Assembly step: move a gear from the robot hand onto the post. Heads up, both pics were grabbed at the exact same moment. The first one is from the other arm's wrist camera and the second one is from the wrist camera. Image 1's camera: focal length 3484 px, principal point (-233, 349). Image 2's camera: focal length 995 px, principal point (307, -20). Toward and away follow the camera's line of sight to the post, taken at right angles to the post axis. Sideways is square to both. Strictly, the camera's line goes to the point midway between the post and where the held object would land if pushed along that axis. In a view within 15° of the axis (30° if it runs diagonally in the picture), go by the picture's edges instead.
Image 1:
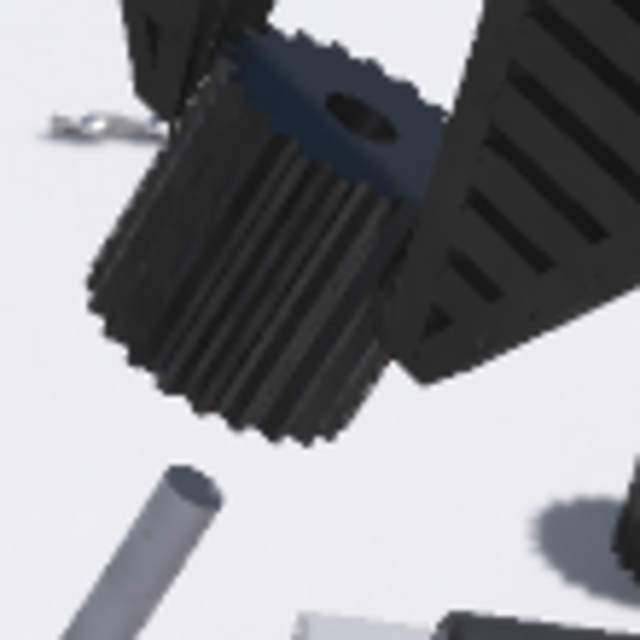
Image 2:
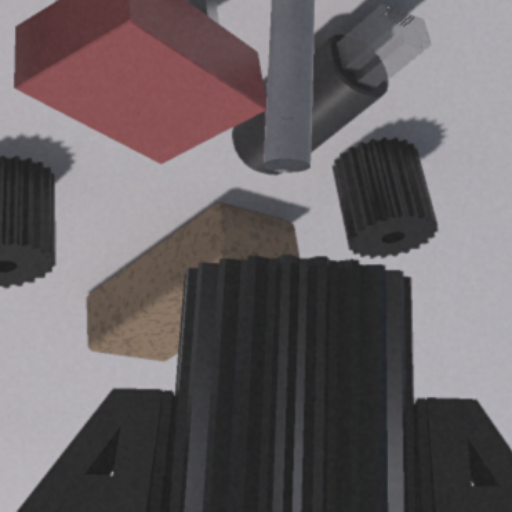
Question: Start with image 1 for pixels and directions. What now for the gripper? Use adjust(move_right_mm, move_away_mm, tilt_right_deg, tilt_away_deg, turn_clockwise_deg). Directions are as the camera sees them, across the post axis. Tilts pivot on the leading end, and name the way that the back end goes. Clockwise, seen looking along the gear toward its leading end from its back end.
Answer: adjust(4.2, 3.8, 0, 0, 0)
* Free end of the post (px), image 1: (195, 486)
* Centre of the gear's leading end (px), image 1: (218, 346)
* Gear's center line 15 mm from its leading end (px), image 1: (317, 188)
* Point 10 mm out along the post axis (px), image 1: (257, 388)
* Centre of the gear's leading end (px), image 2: (298, 279)
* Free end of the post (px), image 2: (287, 165)
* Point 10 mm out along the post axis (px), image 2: (283, 258)
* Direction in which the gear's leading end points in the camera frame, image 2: [0.03, -0.89, 0.46]
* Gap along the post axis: 13.2 mm
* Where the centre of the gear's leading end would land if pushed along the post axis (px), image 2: (302, 150)
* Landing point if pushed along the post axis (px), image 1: (136, 477)

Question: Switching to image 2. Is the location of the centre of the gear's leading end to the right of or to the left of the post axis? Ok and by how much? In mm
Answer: 1.6 mm right

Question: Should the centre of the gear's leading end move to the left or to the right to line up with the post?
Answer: Left
